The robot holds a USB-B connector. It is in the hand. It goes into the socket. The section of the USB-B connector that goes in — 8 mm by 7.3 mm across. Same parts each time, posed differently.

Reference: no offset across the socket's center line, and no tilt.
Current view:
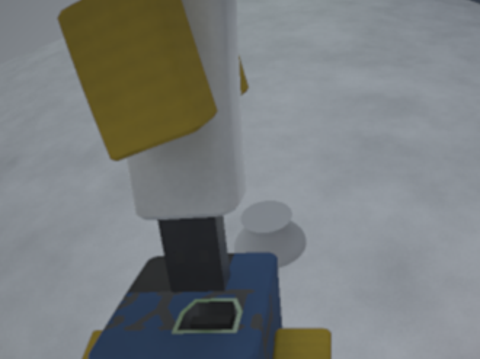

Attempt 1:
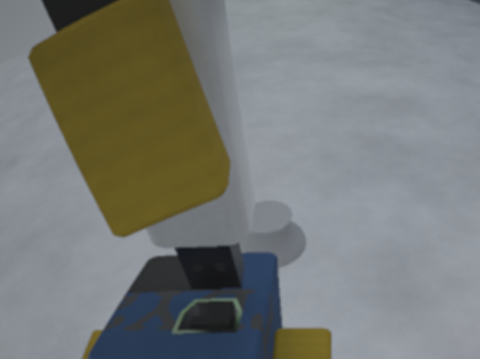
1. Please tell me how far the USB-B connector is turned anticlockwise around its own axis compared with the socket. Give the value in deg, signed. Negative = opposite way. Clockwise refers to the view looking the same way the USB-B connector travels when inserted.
0
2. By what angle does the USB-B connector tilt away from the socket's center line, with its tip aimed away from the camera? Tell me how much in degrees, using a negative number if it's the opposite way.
23
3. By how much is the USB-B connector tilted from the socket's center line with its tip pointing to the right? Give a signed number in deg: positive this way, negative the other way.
7
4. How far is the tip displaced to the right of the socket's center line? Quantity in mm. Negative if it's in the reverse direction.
2.7

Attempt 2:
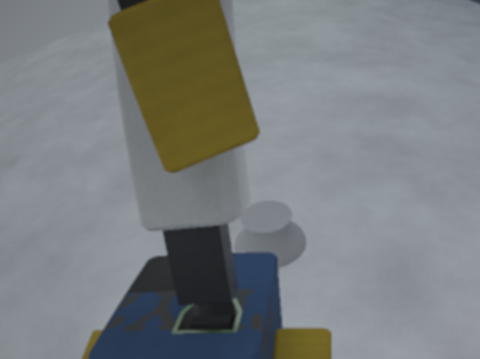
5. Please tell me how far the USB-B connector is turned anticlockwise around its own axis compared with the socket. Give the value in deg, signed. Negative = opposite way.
-1
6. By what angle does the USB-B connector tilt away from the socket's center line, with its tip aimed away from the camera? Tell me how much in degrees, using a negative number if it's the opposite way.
-5
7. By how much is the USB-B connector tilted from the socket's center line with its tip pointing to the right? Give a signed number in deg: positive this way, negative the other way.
2
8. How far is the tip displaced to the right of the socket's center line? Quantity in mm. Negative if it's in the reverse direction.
0.8

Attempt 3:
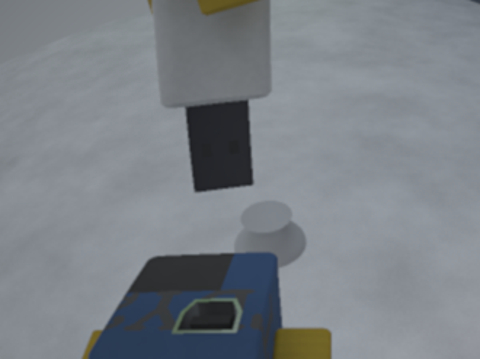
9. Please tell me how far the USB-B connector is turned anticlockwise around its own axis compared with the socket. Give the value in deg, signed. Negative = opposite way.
15
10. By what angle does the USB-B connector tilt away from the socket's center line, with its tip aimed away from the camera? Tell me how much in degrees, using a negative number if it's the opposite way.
0
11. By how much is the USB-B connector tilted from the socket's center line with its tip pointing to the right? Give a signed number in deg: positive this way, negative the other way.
0
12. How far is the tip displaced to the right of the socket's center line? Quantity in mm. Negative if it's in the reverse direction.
4.5

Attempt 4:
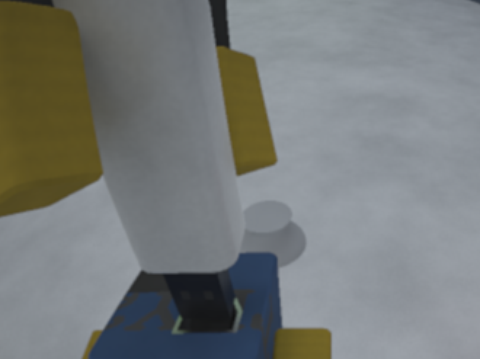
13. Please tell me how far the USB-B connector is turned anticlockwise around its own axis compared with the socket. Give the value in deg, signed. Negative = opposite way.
-2
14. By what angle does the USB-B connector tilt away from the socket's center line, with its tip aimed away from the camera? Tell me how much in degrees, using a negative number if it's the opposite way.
17
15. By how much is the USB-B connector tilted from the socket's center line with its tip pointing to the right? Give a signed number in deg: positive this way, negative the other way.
6
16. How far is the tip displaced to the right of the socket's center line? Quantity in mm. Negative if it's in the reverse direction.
0.5

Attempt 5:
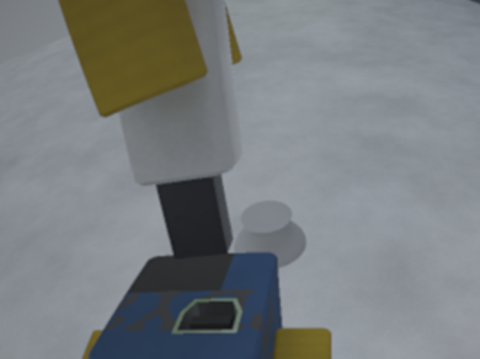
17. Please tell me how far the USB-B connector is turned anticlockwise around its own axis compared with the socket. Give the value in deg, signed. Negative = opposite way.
0
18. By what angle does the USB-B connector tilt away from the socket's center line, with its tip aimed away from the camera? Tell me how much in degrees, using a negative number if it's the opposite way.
0
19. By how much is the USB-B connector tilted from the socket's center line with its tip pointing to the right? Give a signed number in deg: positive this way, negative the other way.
4
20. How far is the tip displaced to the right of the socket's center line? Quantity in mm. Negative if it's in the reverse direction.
1.2
